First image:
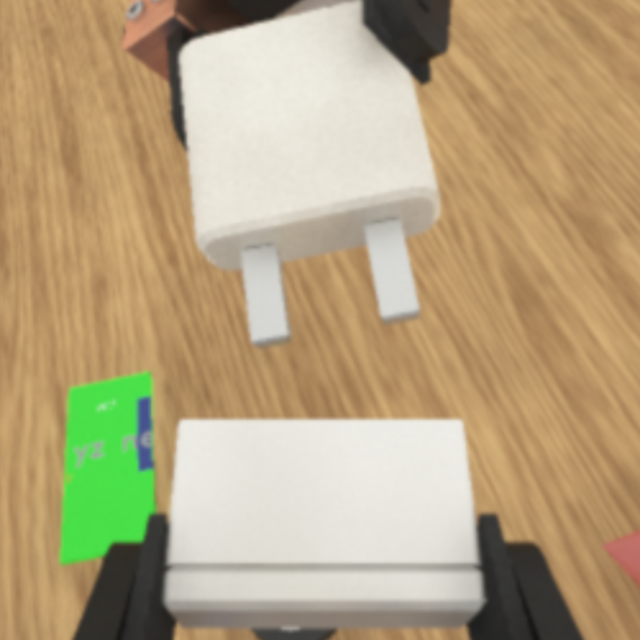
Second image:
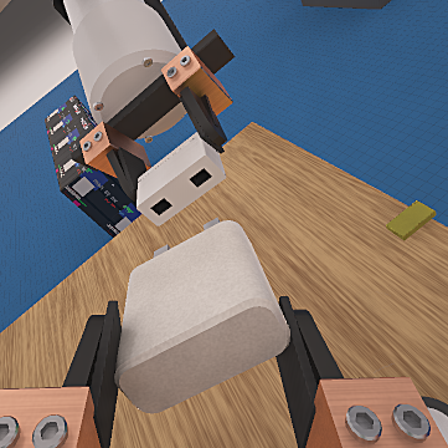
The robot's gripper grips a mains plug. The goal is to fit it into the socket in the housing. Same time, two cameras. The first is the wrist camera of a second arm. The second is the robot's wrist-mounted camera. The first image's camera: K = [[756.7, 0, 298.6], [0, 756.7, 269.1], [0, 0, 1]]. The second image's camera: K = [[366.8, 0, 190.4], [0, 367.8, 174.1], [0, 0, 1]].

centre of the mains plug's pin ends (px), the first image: (336, 331)
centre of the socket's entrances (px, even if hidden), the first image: (319, 440)
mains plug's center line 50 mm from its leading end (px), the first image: (296, 86)
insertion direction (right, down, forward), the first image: [0.00, 0.83, -0.56]
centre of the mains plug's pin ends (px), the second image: (187, 238)
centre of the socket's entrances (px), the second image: (180, 192)
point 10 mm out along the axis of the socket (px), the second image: (182, 206)
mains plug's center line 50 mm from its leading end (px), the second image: (199, 331)
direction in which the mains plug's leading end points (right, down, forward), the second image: [-0.07, -0.32, 0.95]
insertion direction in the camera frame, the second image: [-0.09, -0.53, 0.84]
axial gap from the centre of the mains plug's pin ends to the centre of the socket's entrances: 21.3 mm
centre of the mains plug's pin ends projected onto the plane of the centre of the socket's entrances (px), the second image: (183, 205)
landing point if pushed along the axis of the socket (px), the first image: (340, 454)
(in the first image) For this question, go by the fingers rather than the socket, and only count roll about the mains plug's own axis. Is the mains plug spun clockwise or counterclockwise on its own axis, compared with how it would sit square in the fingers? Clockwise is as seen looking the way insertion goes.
counterclockwise
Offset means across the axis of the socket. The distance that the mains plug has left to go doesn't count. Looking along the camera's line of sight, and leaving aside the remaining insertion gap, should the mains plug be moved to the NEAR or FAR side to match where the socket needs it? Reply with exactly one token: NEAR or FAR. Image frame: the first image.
NEAR
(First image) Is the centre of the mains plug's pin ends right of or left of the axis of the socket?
right
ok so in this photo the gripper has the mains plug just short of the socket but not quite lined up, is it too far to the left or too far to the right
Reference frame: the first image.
too far to the right
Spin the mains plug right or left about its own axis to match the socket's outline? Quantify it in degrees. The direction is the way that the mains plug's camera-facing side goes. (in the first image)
right, 11.2 degrees
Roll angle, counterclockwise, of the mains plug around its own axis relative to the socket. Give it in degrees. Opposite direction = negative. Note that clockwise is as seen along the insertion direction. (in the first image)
-11.2
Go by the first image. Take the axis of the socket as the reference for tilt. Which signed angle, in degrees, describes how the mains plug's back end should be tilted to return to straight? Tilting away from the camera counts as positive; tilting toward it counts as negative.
+11.6°
